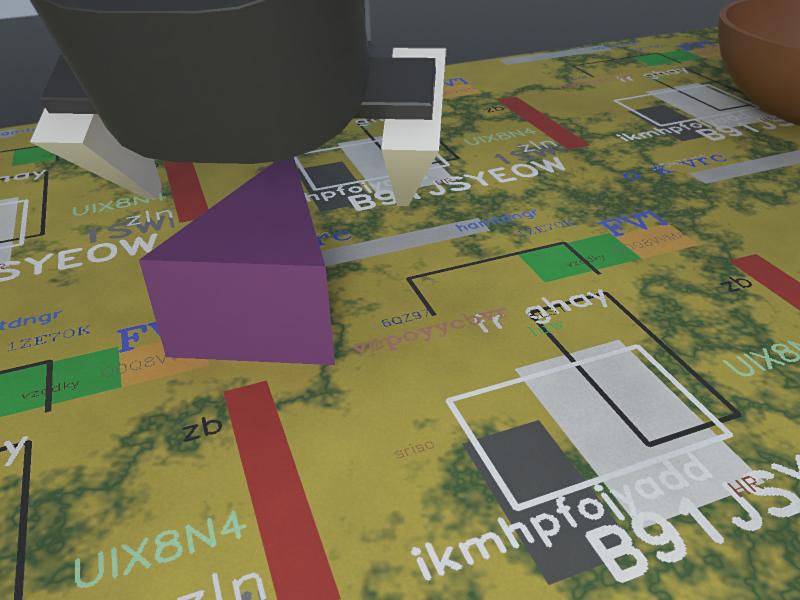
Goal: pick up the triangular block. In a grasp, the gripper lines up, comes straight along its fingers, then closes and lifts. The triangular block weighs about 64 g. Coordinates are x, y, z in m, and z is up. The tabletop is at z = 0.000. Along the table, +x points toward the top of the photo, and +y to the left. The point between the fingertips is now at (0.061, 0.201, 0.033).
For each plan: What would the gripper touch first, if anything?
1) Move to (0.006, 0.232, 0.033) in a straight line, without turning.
The triangular block
